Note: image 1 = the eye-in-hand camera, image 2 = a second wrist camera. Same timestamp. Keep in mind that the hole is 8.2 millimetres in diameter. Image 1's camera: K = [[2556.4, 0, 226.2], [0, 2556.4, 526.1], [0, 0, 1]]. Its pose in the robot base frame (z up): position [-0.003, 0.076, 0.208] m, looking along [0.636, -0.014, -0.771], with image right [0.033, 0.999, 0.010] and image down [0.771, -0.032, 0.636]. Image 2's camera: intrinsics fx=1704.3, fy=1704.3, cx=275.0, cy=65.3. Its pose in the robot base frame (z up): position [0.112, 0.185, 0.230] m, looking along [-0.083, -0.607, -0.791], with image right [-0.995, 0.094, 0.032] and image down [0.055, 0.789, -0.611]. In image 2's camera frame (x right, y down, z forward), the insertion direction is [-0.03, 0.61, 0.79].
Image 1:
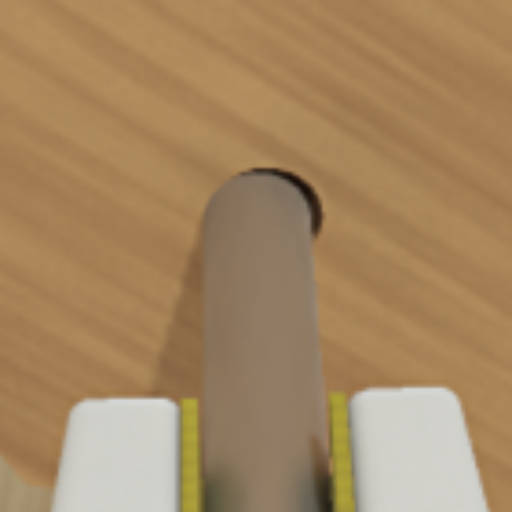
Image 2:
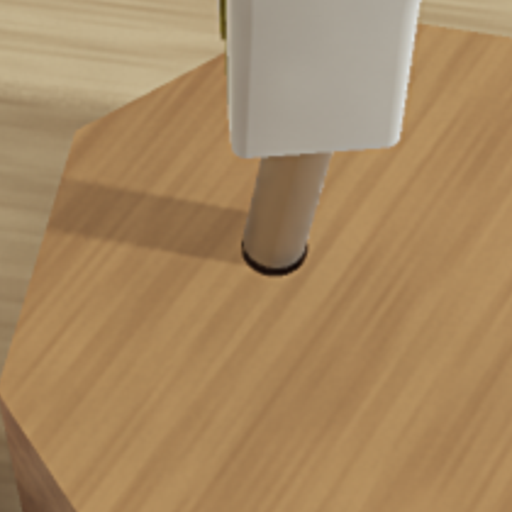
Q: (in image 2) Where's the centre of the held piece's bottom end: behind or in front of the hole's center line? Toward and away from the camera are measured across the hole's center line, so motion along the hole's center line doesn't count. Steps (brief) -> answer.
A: Image 2: tip at (274, 240), hole at (274, 247)
Image 1: tip at (256, 221), hole at (265, 217)
Let g be the gap along the axis, d the offset away from image 2's camera, and s the offset to the right in image 2
s ≈ -0.1 mm
In image 2 it looks 0.8 mm out along the axis: 0.53 g + 0.85 d = 0.8
In image 1 it looks 0.3 mm out along the axis: 0.54 g - 0.13 d - 0.83 s = 0.3
Solving: g = 0.5 mm, d = 0.6 mm
Final answer: Behind
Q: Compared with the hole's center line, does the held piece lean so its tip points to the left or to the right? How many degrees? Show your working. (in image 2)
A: Tip at (274, 240)
10 mm back along its center line: (286, 194)
If it were straight, that would be at (276, 195)
The difference has a component of 9.3 px to the right
At about 8.61 px/mm, that's 9.3 / 8.61 = 1.1 mm
Its back end leans asin(1.1 / 10) = 6° that way, so its tip points to the left
Final answer: Left, 6°
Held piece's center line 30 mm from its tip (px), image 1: (264, 442)
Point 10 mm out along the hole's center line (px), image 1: (268, 297)
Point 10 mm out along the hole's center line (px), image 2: (277, 202)
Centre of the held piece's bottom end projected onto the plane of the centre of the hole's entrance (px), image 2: (273, 243)
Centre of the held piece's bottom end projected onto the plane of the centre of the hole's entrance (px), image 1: (256, 217)
